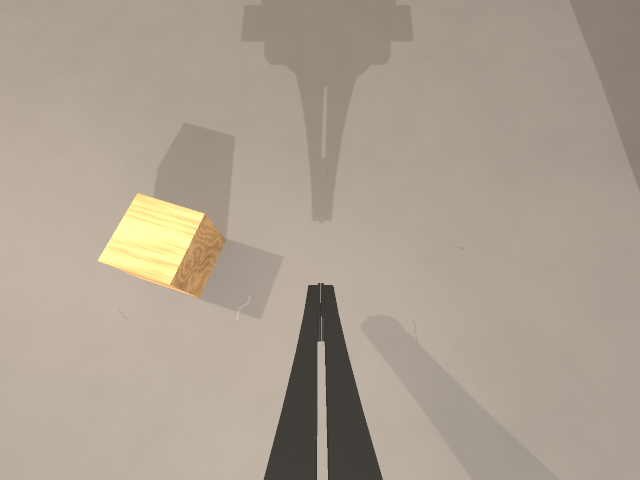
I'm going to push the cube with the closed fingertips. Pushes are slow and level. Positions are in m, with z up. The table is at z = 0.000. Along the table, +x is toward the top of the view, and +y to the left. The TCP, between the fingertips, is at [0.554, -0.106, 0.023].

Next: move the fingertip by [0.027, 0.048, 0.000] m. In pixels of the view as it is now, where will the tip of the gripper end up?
[197, 224]

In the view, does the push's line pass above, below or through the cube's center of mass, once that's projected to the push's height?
Above it

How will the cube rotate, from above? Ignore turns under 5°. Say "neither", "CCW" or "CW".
CCW

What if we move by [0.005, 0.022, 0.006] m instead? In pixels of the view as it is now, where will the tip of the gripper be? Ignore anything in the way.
[259, 275]

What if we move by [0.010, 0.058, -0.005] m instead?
[170, 270]

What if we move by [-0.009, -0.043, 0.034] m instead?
[491, 304]

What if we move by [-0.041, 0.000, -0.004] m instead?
[320, 417]

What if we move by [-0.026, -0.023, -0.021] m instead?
[377, 368]
